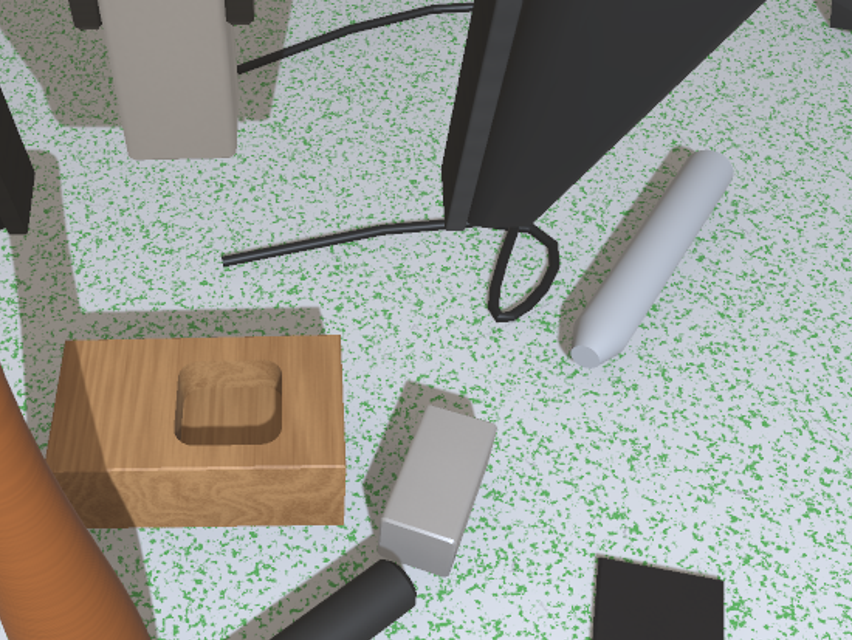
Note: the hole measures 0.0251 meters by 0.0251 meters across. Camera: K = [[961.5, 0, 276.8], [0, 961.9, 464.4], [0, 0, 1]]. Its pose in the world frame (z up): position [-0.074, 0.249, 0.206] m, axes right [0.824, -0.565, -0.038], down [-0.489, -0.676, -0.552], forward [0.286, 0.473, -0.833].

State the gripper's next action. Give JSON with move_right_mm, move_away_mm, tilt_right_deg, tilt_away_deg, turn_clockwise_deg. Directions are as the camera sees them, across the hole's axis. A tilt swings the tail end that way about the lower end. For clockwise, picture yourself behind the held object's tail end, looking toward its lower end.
{"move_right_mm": 1.3, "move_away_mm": -0.2, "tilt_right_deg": 0, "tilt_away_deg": 0, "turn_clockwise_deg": 0}
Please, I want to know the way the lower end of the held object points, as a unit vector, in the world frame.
[0.00, 0.00, -1.00]
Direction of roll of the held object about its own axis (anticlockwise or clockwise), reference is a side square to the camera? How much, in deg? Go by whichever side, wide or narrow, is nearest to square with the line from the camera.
Clockwise, 8.2°
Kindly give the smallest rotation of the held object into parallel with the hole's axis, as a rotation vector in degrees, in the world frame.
[0, 0, 0]
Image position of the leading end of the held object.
(185, 126)
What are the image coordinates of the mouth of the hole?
(229, 401)
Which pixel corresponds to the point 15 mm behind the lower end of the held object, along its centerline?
(174, 45)
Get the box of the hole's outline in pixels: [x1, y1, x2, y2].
[172, 359, 282, 446]
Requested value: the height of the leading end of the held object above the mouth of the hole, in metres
0.0766 m
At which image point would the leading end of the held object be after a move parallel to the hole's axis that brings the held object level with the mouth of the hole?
(223, 401)
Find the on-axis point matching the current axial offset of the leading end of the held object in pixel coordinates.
(192, 126)
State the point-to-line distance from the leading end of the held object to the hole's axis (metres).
0.0013 m
